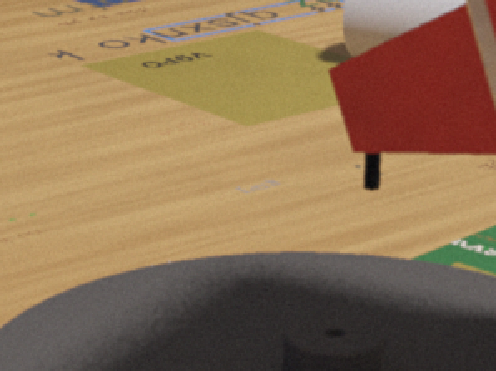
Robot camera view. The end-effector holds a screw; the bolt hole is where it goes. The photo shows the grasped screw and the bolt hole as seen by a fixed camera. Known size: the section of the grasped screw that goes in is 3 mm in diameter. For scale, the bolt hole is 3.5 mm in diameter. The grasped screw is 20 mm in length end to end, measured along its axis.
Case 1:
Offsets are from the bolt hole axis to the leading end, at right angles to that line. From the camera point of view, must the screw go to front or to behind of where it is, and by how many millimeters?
To behind, 2 mm
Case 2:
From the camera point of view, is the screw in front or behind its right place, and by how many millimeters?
In front, 2 mm
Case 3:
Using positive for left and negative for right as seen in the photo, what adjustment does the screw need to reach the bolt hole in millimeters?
+5 mm
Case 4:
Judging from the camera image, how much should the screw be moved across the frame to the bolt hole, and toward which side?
5 mm toward the left
